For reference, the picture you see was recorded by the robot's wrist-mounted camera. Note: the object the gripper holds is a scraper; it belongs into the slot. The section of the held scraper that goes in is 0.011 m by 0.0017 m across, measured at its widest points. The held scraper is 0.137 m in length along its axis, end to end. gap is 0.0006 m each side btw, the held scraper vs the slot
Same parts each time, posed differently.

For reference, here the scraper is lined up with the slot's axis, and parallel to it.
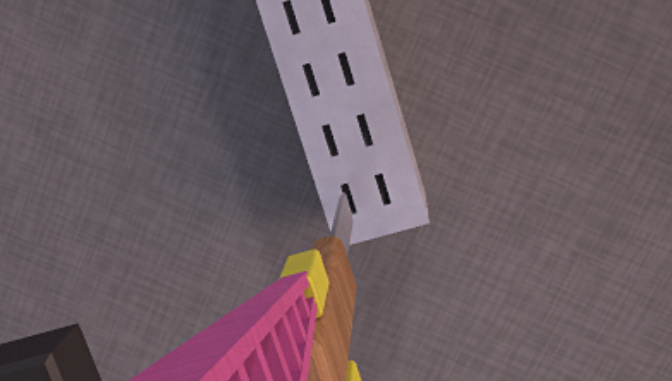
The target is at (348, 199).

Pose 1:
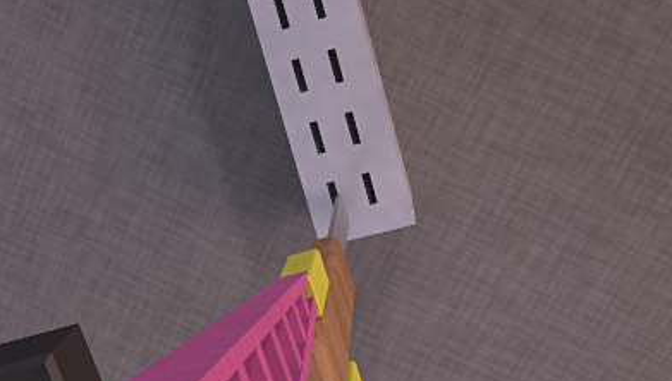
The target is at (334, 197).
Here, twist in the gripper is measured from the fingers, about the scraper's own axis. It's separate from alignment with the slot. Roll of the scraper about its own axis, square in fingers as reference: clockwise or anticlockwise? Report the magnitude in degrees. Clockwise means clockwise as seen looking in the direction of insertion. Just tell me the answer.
0 degrees

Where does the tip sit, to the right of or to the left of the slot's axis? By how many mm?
3.8 mm right

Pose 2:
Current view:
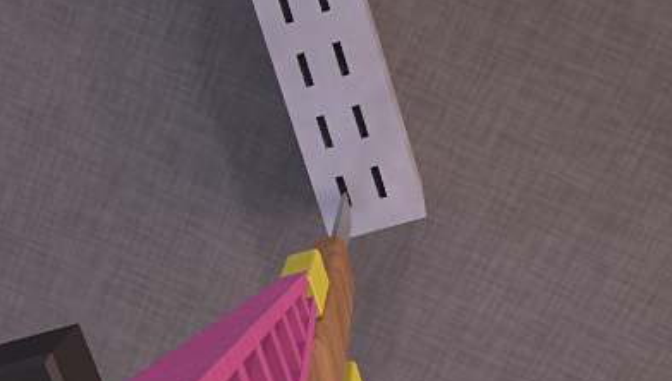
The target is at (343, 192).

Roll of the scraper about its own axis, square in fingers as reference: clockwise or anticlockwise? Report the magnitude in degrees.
5 degrees clockwise

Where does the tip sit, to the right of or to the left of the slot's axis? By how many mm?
2.4 mm right

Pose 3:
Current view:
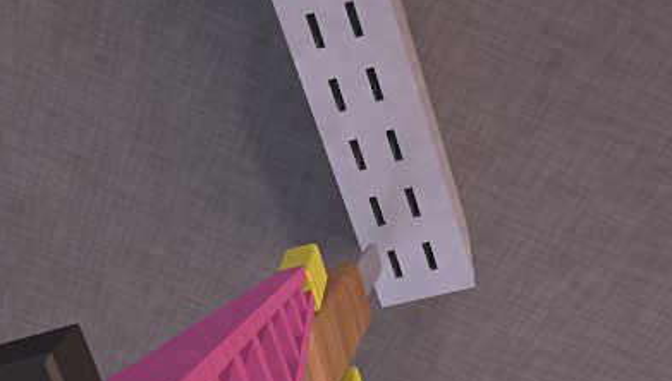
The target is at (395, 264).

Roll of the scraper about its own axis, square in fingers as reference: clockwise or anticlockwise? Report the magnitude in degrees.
0 degrees

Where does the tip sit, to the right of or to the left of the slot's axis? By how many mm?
6.6 mm left

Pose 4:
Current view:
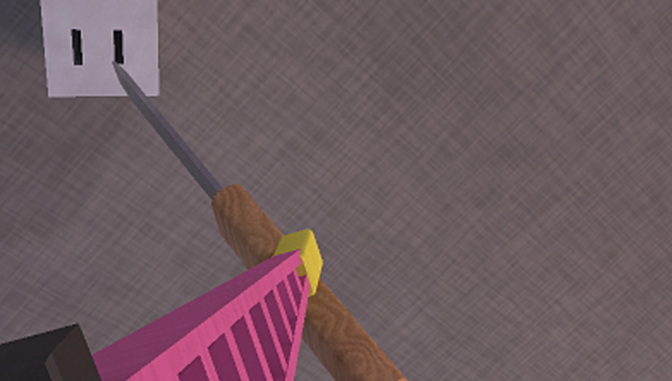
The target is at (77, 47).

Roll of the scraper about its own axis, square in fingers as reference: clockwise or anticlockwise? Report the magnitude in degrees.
11 degrees anticlockwise

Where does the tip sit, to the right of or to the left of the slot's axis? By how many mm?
12.9 mm right

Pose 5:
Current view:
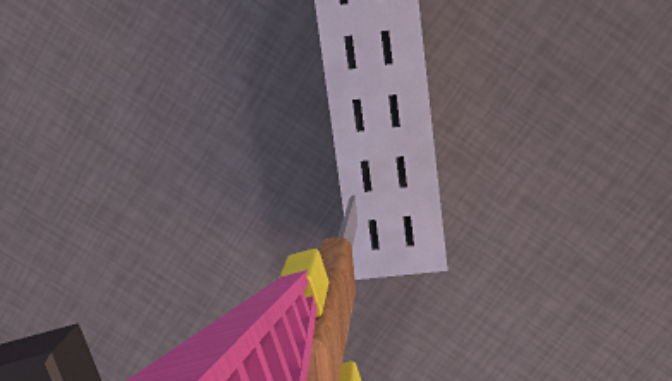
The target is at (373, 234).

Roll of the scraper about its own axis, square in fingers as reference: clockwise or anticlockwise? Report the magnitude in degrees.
12 degrees clockwise

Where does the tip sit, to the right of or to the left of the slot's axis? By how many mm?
8.3 mm left
